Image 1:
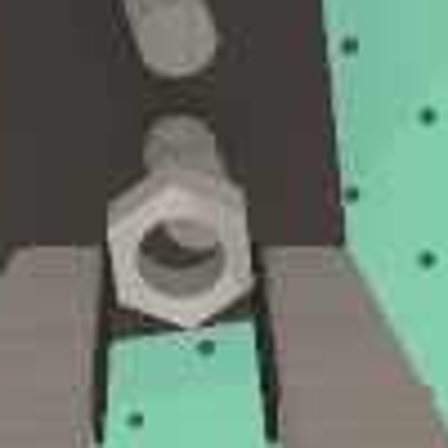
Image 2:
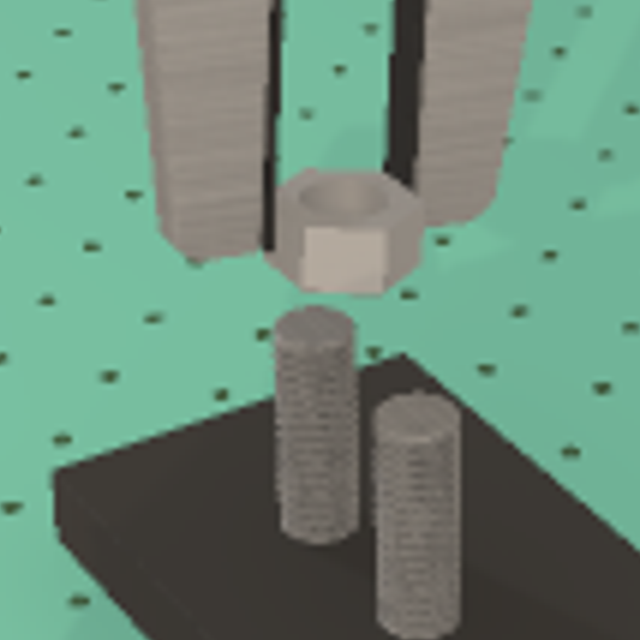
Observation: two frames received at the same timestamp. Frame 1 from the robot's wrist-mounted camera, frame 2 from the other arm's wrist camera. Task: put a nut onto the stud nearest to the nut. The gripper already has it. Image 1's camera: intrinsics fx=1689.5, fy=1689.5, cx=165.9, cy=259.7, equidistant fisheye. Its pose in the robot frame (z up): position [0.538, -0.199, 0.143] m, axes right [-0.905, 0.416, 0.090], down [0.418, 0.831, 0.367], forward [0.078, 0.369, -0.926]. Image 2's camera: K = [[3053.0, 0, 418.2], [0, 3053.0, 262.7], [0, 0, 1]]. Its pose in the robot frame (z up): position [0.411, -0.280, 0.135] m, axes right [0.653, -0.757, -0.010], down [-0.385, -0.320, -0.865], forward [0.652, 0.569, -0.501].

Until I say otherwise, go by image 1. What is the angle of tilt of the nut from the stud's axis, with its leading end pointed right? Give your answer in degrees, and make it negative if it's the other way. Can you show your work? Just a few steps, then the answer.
Leading end at [180, 230]
10 mm back along its center line: [181, 287]
If it were straight, that would be at [194, 282]
The difference has a component of 14.2 px left
At about 14.9 px/mm, that's 14.2 / 14.9 = 1.0 mm
Its tail end leans asin(1.0 / 10) = 6° that way, so its leading end points right
Answer: 6
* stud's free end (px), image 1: [200, 215]
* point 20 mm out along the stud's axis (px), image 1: [234, 321]
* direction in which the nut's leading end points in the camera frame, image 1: [0.00, -0.40, 0.92]
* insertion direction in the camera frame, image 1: [-0.09, -0.37, 0.93]
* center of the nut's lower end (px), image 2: [341, 265]
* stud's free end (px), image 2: [313, 325]
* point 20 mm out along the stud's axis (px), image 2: [305, 70]
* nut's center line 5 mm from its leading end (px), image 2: [345, 200]
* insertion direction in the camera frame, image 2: [0.01, 0.87, 0.50]
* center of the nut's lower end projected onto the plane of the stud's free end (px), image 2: [343, 323]
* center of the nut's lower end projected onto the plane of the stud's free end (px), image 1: [174, 208]
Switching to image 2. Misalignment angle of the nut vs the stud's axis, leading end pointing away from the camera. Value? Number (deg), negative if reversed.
-4
